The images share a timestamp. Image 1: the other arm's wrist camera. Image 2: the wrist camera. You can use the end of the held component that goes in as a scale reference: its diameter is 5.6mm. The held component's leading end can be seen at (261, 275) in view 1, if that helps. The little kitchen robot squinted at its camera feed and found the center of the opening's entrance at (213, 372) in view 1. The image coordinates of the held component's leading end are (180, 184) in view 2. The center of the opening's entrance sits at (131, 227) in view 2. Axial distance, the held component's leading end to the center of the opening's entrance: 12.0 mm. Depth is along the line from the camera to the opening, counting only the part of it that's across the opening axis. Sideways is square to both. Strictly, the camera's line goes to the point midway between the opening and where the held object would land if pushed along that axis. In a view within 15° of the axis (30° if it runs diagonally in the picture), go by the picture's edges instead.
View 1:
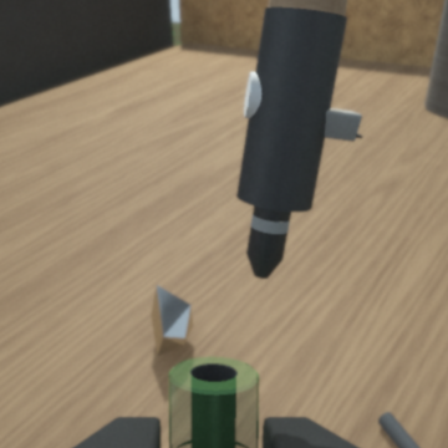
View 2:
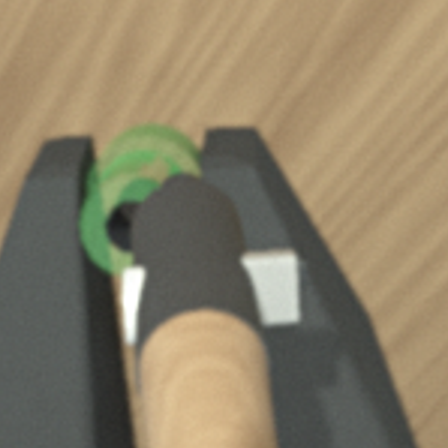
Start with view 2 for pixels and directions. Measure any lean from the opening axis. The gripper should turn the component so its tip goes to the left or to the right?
So the tip goes to the right.

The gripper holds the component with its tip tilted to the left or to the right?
The tip is tilted to the left.

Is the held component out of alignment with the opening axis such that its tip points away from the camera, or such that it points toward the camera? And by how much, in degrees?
5° toward

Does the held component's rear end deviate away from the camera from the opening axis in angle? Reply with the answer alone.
Yes

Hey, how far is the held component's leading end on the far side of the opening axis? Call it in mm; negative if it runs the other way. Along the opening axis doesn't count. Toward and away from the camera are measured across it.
-10.4

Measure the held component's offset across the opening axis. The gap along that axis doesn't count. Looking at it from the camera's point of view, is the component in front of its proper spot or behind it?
front
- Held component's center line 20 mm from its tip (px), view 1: (283, 146)
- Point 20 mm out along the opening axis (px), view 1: (214, 230)
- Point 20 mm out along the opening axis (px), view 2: (107, 281)
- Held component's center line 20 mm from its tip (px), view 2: (190, 267)
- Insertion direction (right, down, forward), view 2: [0.08, -0.05, 1.00]
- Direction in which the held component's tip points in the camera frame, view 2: [-0.05, -0.20, 0.98]
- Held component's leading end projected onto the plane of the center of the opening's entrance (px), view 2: (189, 158)
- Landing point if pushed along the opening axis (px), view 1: (260, 352)
